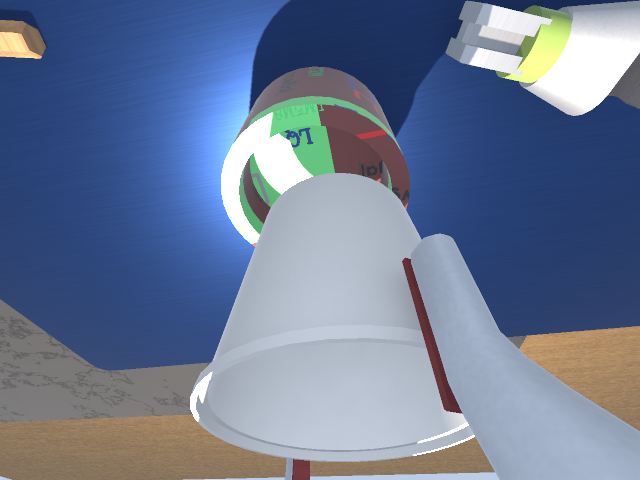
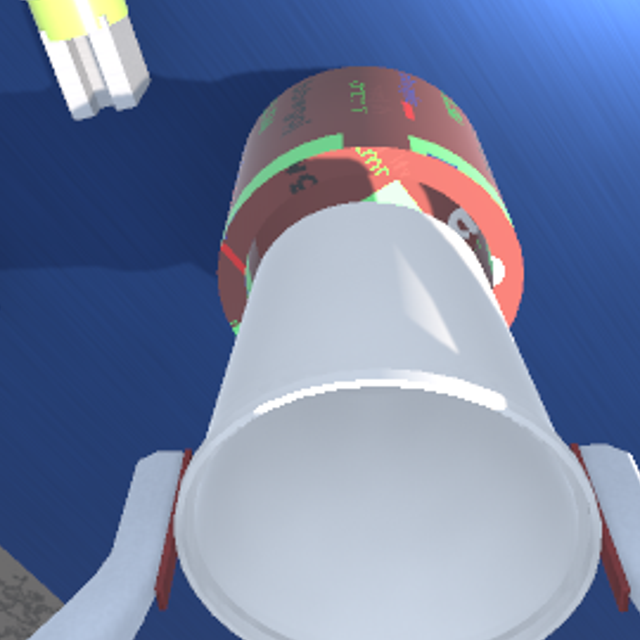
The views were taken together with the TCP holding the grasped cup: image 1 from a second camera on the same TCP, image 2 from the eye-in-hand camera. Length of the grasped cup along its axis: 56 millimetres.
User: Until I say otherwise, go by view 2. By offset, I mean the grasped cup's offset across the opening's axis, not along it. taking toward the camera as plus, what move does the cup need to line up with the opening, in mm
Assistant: -7.6 mm

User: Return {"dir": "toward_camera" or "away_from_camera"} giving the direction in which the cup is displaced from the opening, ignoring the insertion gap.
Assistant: {"dir": "toward_camera"}
